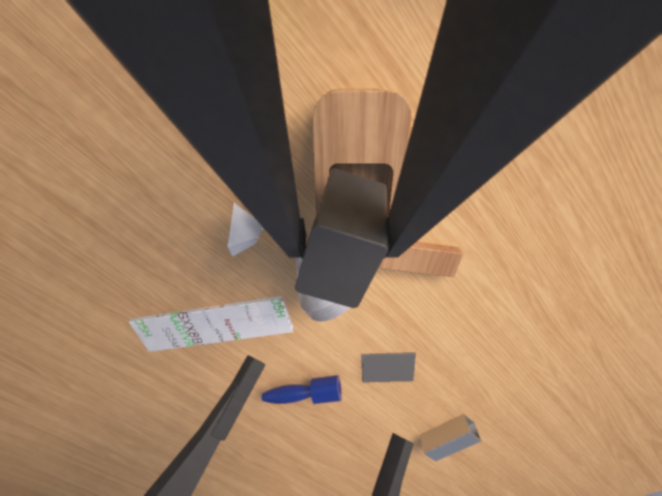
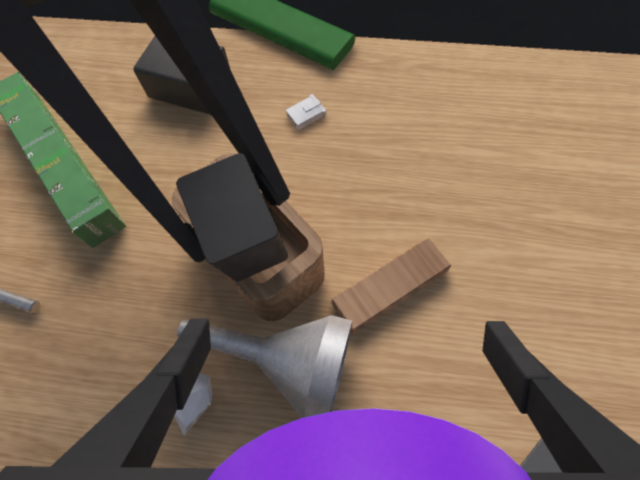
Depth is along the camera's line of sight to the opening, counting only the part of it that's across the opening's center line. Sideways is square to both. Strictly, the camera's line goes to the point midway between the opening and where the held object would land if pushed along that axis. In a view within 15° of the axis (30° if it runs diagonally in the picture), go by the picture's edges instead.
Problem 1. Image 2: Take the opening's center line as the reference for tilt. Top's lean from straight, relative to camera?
11° toward the camera.
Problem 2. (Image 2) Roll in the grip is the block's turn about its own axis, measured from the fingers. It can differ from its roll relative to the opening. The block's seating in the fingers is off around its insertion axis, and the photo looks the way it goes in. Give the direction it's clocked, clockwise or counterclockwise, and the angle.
clockwise, 15°
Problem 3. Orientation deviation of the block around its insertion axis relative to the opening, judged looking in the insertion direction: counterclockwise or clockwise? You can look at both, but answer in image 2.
clockwise
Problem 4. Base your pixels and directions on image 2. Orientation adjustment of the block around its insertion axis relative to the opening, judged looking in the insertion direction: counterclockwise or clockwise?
counterclockwise
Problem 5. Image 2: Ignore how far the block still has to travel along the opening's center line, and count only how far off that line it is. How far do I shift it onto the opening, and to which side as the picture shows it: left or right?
5.7 mm to the right
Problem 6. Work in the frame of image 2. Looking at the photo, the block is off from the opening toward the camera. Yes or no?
Yes
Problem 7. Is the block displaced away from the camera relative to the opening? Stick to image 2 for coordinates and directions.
No
